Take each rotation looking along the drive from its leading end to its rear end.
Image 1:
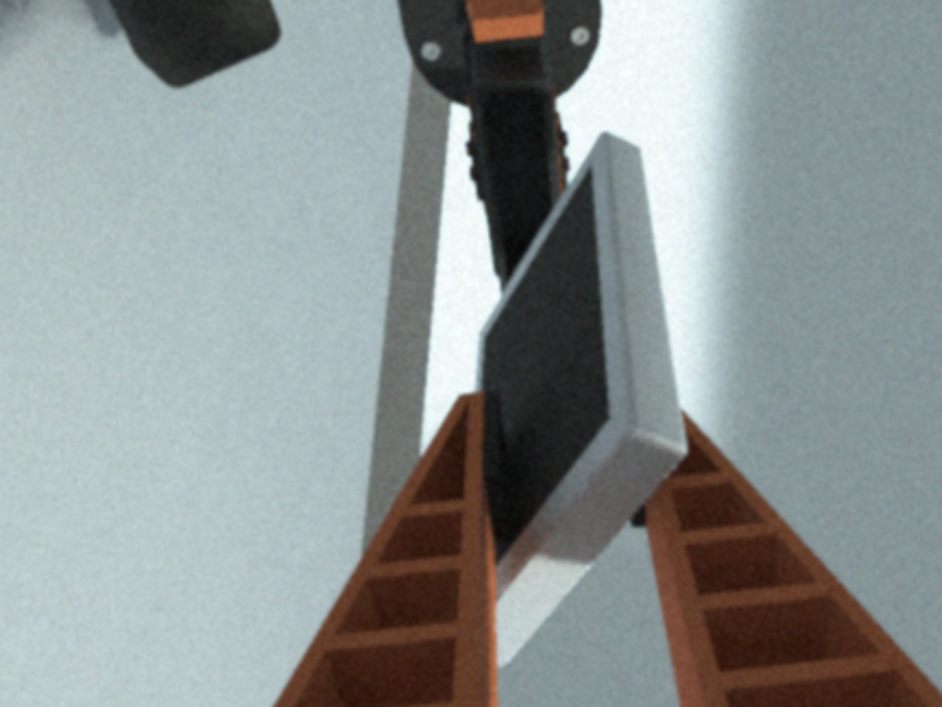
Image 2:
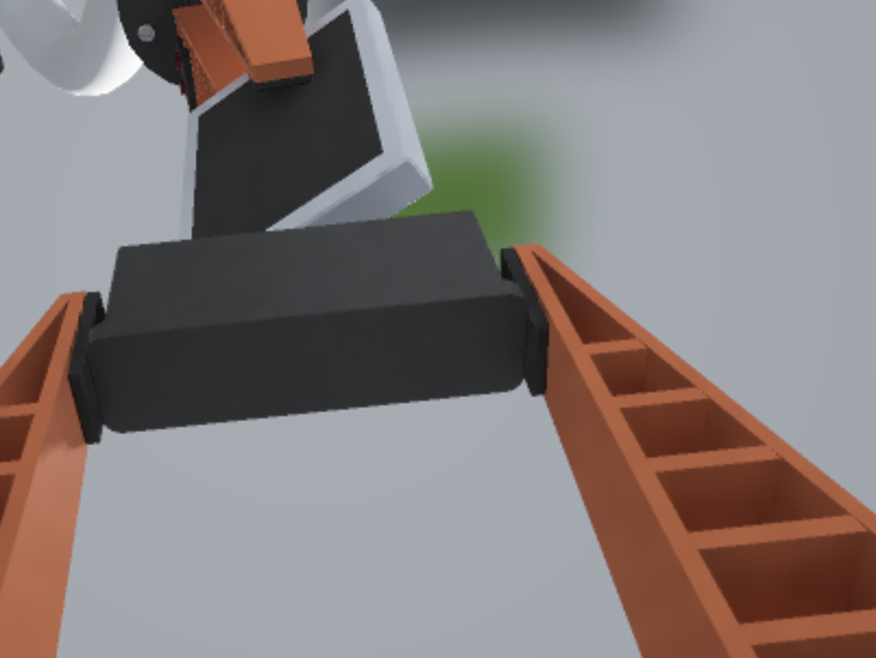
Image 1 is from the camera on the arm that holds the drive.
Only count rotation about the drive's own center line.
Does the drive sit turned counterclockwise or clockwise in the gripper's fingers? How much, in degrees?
Counterclockwise, 32°
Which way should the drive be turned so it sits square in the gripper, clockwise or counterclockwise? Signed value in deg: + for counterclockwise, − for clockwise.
-32
